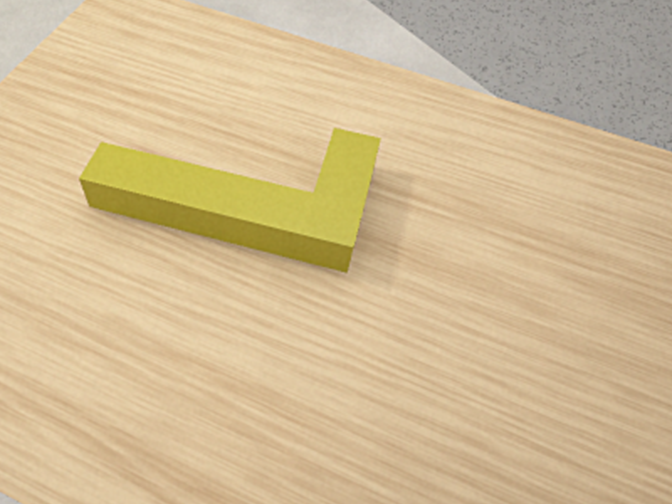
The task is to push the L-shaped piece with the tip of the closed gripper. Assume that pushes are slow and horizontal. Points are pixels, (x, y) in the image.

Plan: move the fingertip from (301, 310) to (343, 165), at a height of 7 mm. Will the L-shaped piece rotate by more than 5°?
Yes.

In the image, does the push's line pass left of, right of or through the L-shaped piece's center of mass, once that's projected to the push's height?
Right of it

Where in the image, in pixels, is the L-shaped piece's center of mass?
(253, 199)

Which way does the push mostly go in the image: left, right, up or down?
up
